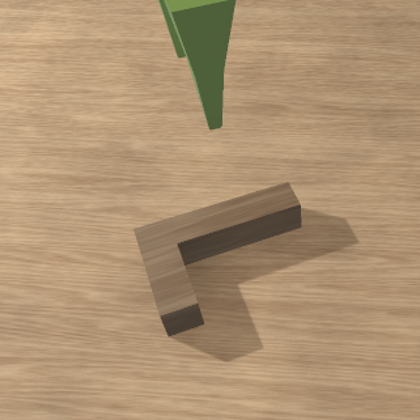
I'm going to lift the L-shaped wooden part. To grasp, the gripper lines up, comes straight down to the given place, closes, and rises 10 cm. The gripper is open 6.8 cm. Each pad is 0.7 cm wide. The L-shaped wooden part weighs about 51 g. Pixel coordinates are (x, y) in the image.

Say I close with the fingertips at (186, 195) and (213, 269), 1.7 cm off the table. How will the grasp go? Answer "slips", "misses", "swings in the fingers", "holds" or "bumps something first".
holds
